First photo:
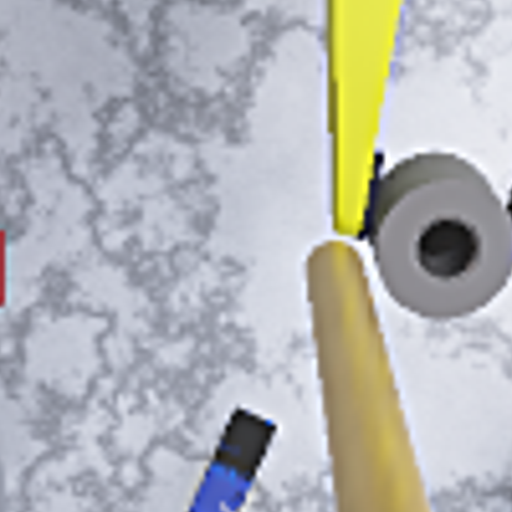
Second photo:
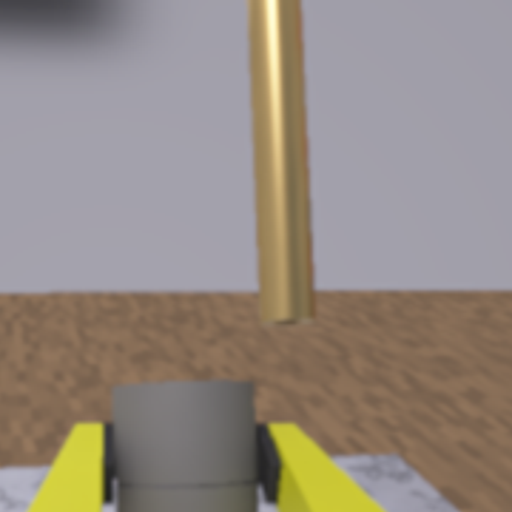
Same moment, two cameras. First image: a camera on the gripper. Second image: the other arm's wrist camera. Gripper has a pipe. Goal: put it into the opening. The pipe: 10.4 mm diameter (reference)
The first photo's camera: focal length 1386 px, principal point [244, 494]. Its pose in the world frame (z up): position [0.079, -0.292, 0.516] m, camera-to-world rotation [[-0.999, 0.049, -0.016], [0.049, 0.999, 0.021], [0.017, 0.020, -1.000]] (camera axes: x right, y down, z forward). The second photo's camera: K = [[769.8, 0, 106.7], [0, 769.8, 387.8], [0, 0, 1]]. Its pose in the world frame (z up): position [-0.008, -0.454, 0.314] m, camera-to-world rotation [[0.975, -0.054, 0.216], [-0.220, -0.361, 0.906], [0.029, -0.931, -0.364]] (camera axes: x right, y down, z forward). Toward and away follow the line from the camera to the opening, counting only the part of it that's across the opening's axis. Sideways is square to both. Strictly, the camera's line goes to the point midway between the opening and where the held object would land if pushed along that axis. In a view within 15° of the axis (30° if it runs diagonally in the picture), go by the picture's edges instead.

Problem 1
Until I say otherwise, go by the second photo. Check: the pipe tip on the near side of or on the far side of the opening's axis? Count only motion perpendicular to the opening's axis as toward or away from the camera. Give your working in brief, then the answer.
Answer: The second photo: tip at [287, 322], opening at [182, 385]
The first photo: tip at [334, 269], opening at [446, 251]
Let g be the gap along the axis, d the offset away from the second photo's camera, and s the offset to the right in the second photo
s ≈ 19.8 mm
In the second photo it looks 11.2 mm out along the axis: 1.0 g - 0.05 d = 11.2
In the first photo it looks -18.6 mm across the axis (right is positive): -0.74 d - 0.68 s = -18.6
Solving: g = 11.5 mm, d = 6.9 mm
=> far side

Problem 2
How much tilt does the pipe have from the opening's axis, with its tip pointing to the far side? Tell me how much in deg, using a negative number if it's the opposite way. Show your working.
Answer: Tip at [287, 322]
50 mm back along its center line: [276, 65]
If it were straight, that would be at [276, 64]
The difference has a component of 0.1 px to the far side
At about 2.41 px/mm, that's 0.1 / 2.41 = 0.0 mm
Its rear end leans asin(0.0 / 50) = 0° that way
=> 0

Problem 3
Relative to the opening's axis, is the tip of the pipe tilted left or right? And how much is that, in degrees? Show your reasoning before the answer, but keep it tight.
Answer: Tip at [287, 322]
50 mm back along its center line: [276, 65]
If it were straight, that would be at [276, 64]
The difference has a component of 0.0 px left
At about 5.33 px/mm, that's 0.0 / 5.33 = 0.0 mm
Its rear end leans asin(0.0 / 50) = 0° that way
=> 0°
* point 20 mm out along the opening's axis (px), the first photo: [462, 284]
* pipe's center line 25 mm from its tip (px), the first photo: [343, 315]
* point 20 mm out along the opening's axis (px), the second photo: [178, 277]
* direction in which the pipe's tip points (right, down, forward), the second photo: [0.03, 1.00, -0.05]
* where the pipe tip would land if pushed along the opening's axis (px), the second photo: [290, 383]
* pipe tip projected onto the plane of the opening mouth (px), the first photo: [330, 251]

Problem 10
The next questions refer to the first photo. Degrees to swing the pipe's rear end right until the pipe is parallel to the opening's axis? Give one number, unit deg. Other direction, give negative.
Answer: 0
